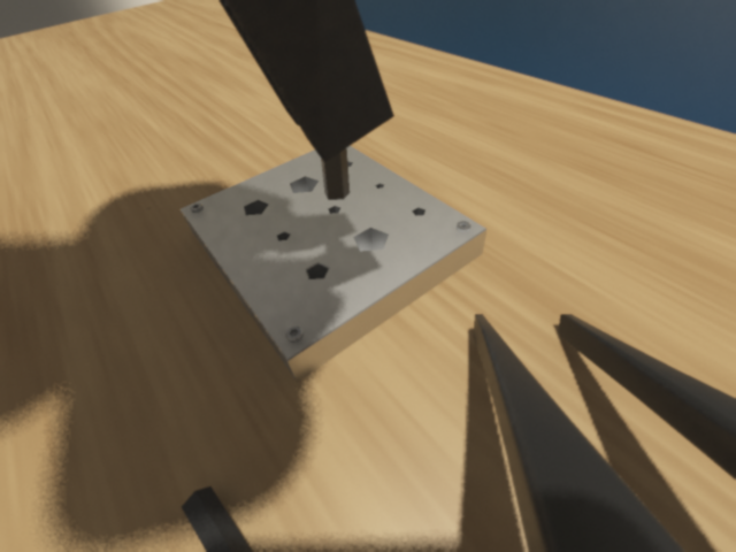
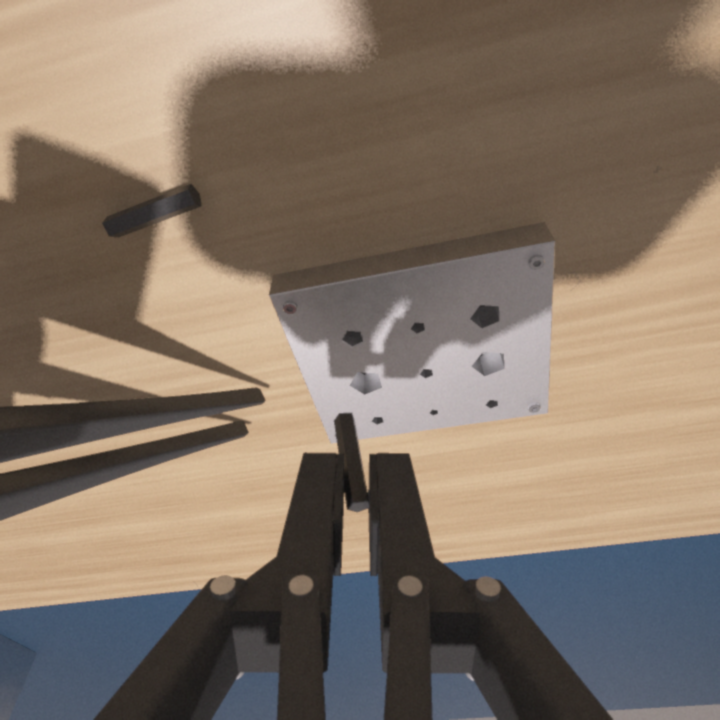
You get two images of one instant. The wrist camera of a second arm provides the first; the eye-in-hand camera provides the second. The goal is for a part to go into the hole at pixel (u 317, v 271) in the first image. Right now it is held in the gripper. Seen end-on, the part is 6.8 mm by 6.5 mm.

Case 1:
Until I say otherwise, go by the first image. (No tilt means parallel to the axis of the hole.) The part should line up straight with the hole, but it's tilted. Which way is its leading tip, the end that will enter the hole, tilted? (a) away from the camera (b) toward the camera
b
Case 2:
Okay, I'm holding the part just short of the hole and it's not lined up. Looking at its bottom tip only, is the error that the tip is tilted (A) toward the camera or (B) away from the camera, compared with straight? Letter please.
A
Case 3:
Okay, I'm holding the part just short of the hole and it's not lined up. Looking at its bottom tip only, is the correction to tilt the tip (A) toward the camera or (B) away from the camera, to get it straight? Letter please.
B
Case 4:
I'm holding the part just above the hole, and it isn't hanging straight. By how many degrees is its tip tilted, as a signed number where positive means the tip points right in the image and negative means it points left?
-5°
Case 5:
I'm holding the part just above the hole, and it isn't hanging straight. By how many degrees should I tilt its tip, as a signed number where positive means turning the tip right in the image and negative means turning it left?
5°
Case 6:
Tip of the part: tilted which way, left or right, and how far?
5° to the left
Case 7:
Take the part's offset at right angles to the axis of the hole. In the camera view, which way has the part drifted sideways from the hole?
To the right
